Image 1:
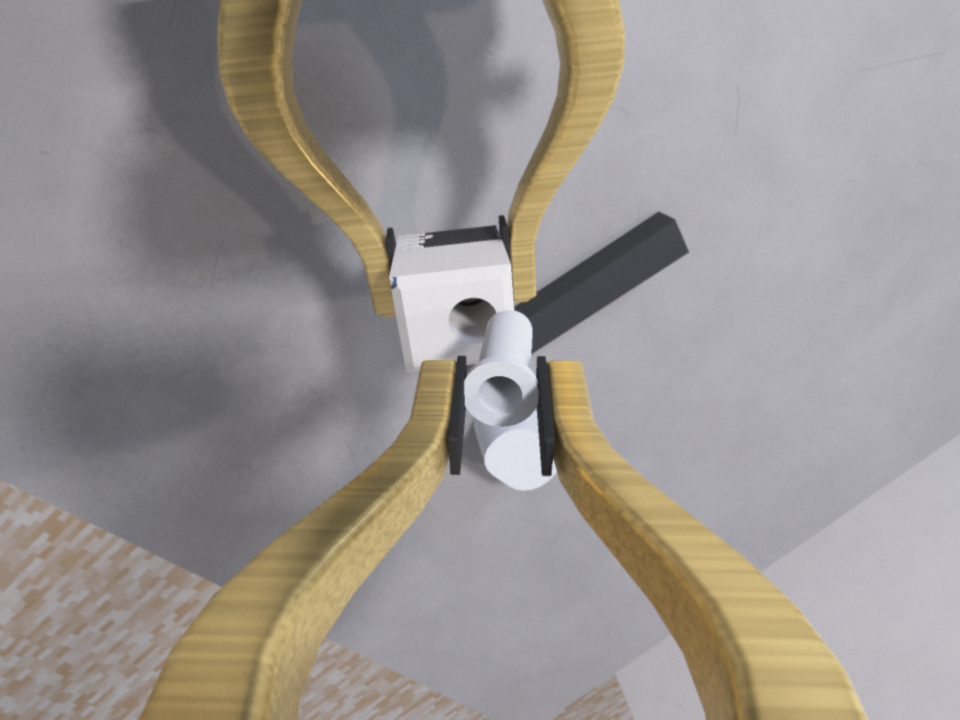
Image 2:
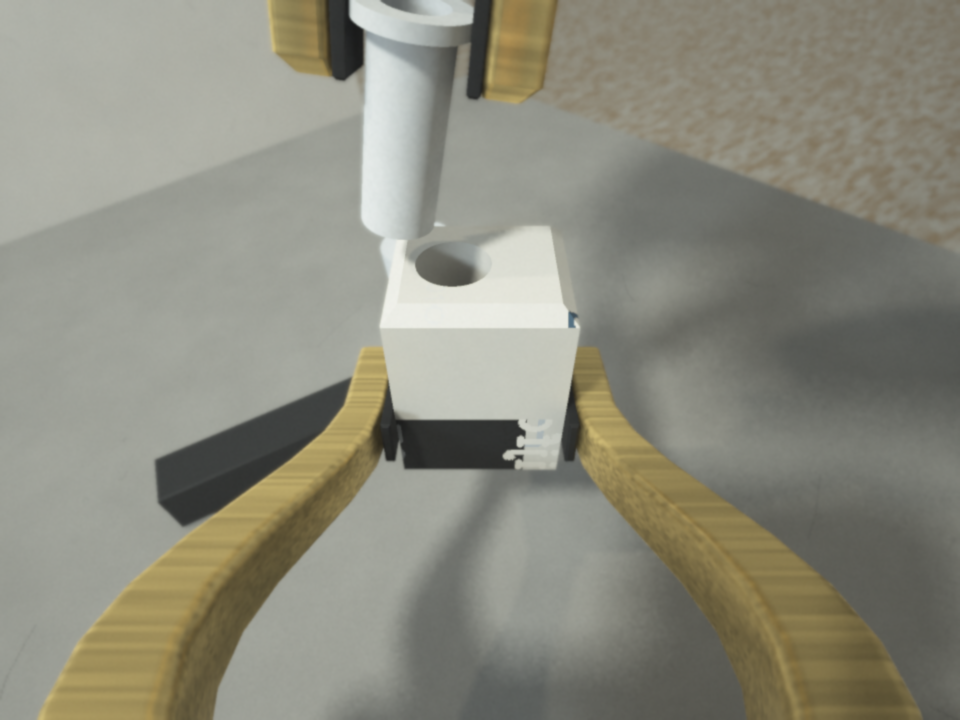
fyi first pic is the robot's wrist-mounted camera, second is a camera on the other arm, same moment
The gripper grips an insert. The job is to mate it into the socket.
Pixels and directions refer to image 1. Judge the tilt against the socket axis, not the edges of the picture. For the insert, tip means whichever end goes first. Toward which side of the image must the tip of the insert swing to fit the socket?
Left
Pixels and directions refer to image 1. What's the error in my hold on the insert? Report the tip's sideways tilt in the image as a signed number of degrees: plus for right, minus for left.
10°
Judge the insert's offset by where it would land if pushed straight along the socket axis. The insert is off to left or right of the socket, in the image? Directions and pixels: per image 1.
Right
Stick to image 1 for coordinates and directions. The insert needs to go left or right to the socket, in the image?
Left
